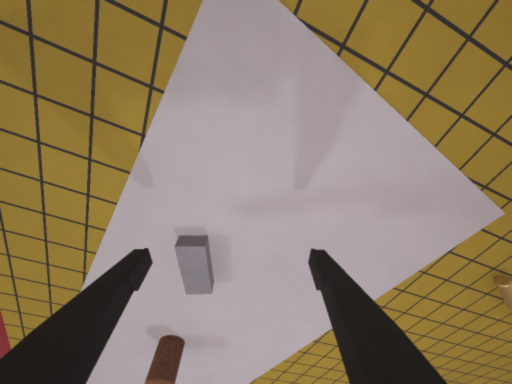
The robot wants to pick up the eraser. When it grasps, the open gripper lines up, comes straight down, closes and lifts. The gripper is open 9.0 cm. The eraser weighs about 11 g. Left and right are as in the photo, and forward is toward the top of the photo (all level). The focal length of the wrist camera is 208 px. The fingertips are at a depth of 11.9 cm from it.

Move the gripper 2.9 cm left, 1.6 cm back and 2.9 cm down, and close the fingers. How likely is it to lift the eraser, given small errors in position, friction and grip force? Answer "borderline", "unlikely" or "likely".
likely

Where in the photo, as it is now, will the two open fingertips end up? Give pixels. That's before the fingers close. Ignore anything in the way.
(133, 241) and (258, 241)

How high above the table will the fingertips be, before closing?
0.9 cm

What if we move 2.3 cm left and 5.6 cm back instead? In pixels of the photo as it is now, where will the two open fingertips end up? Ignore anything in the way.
(137, 313) and (267, 312)
